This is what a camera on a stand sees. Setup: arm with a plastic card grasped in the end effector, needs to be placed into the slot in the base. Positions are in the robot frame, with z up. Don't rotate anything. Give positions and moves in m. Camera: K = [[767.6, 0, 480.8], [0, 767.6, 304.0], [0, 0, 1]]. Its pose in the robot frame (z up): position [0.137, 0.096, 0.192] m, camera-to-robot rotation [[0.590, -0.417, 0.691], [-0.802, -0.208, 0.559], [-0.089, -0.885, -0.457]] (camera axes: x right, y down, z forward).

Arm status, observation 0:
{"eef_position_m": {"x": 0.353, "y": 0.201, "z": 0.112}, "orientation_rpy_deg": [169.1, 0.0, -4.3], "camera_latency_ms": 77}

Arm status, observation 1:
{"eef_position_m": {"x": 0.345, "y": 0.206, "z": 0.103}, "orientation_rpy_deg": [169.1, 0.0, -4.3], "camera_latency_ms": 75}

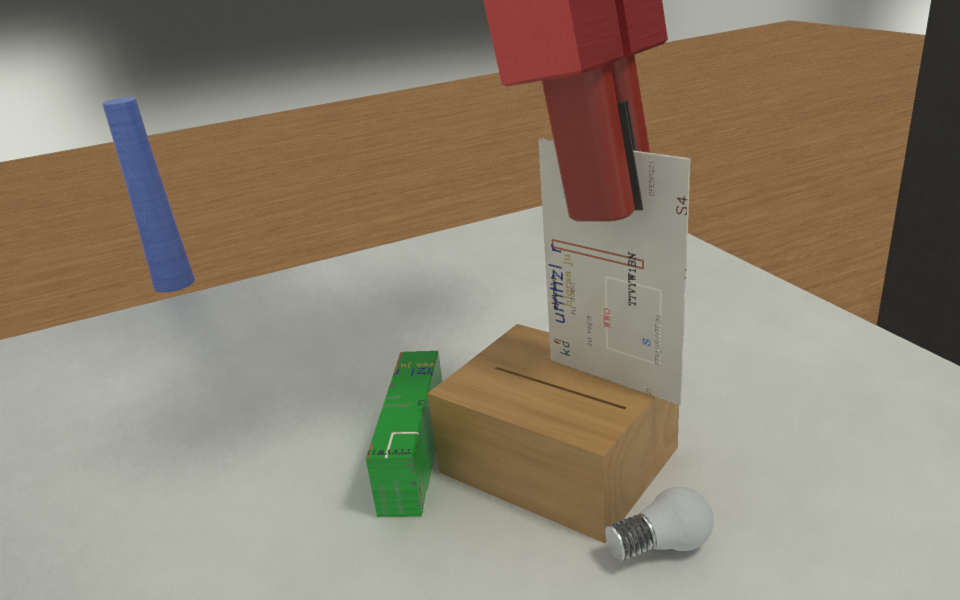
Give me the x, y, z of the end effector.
{"x": 0.345, "y": 0.206, "z": 0.103}
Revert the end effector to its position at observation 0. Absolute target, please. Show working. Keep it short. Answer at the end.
Now at {"x": 0.345, "y": 0.206, "z": 0.103}
Move by {"x": 0.008, "y": -0.005, "z": 0.009}
x: 0.345 + 0.008 = 0.353
y: 0.206 - 0.005 = 0.201
z: 0.103 + 0.009 = 0.112
Final answer: {"x": 0.353, "y": 0.201, "z": 0.112}
